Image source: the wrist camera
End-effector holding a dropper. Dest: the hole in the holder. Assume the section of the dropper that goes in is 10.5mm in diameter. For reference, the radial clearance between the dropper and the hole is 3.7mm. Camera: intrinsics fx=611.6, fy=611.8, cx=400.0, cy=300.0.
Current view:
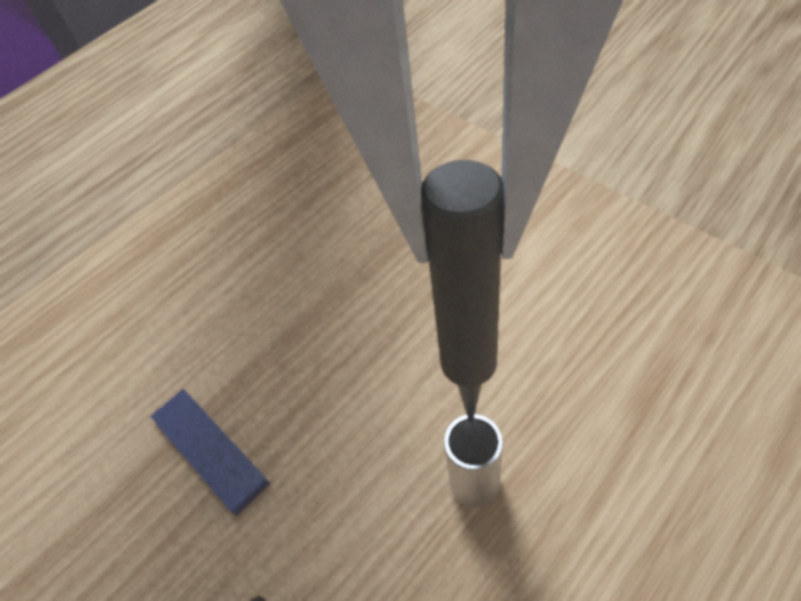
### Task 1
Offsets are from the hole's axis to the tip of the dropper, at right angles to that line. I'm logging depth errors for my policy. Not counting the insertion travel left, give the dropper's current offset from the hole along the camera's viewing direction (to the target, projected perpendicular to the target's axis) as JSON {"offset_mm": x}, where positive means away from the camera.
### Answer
{"offset_mm": 5}

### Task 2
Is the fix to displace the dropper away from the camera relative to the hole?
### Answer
No
